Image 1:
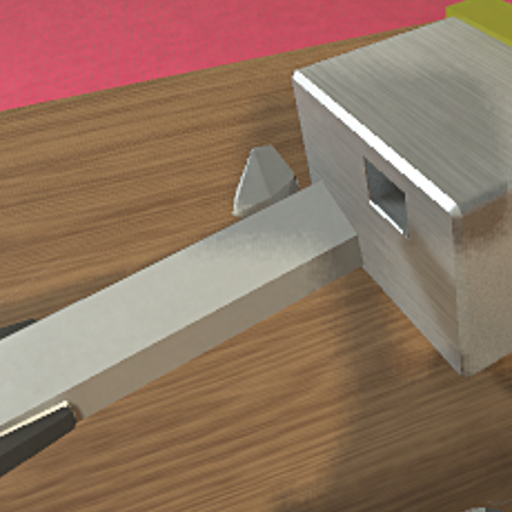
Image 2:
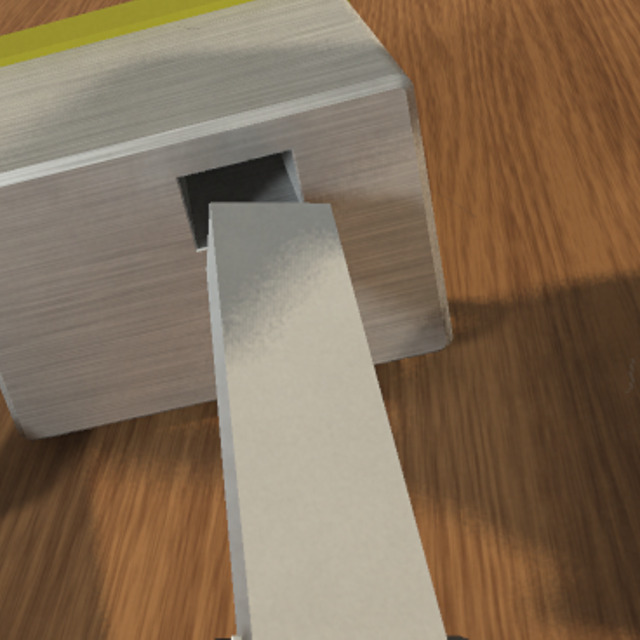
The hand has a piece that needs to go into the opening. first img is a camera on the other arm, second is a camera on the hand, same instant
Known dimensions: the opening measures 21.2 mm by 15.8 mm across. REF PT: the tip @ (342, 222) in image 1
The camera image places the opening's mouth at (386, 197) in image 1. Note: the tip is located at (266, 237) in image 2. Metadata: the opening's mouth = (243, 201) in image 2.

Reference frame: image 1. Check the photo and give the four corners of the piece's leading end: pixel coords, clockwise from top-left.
(321, 180), (357, 234), (364, 264), (329, 211)

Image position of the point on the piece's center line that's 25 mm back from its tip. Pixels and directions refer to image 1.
(255, 268)

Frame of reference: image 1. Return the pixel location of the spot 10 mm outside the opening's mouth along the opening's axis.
(354, 212)

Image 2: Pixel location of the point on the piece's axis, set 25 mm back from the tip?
(284, 339)

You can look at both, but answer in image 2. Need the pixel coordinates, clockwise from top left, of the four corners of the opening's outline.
(178, 178), (291, 150), (307, 223), (197, 250)

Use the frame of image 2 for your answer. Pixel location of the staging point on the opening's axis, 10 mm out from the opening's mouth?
(251, 227)

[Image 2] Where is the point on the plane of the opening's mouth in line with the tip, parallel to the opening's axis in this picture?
(254, 197)

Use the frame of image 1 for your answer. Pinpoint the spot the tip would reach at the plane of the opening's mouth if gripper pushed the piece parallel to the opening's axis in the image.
(389, 200)

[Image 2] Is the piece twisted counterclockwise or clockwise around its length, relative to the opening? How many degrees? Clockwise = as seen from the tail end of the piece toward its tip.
15° clockwise

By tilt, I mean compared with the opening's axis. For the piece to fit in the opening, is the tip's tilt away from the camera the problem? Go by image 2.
No

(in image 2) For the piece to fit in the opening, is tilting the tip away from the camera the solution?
Yes

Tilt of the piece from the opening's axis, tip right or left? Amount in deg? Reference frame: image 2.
4° right

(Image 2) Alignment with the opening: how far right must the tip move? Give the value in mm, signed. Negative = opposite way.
-2
